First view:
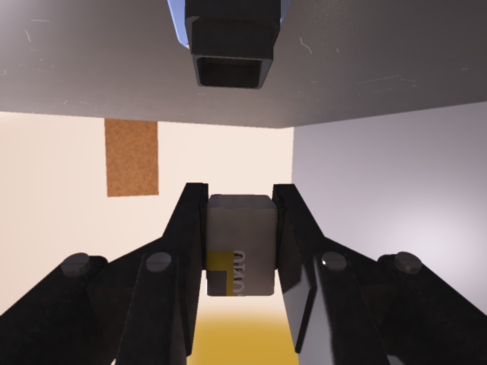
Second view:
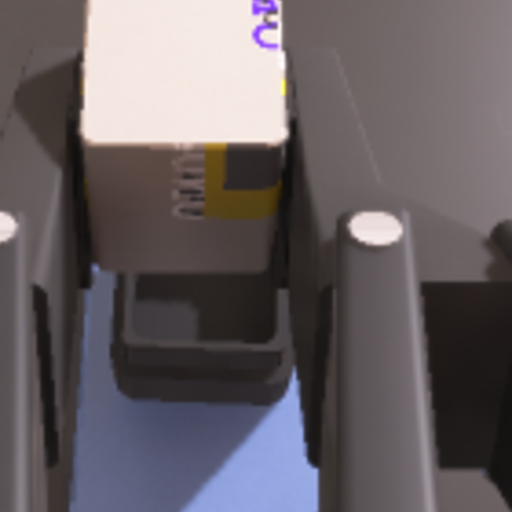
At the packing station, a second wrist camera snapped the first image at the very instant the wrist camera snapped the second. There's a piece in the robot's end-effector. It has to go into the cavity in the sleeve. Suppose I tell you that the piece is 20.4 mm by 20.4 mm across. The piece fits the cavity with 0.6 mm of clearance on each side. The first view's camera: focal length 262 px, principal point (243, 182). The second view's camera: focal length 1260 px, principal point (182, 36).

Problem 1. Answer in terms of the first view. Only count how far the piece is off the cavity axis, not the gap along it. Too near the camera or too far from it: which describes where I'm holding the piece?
Too near the camera.
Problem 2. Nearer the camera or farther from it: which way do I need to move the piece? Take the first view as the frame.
Farther from it.
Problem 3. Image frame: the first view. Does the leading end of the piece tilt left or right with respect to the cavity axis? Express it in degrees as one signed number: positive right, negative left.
0
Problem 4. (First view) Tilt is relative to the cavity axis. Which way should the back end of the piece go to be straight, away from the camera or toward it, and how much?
Toward the camera, 10 degrees.
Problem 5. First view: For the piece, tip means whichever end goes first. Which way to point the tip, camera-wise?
Away from the camera.
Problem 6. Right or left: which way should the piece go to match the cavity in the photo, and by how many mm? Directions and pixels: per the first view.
Left, 4 mm
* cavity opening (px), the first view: (231, 74)
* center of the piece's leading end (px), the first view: (240, 200)
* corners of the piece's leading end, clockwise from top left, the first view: (210, 193), (268, 194), (279, 208), (205, 207)
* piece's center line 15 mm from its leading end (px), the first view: (239, 245)
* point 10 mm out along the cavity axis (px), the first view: (230, 104)
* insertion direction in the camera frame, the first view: [0.01, -1.00, 0.02]
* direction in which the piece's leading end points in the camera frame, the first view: [0.02, -0.99, -0.14]
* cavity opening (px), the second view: (206, 269)
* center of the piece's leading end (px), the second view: (182, 195)
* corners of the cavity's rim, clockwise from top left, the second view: (138, 199), (278, 204), (278, 344), (129, 338)
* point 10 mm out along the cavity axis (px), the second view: (207, 247)
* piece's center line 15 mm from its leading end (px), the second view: (182, 124)
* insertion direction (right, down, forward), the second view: [0.00, 0.48, 0.88]
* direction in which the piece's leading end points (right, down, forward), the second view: [0.00, 0.62, 0.79]
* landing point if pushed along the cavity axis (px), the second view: (182, 299)
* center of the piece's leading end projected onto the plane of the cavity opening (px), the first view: (242, 68)
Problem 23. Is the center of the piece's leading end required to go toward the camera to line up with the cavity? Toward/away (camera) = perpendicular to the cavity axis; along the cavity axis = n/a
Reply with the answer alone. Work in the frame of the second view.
no
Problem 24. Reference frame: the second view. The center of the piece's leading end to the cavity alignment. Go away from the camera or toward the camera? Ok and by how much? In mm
5 mm away
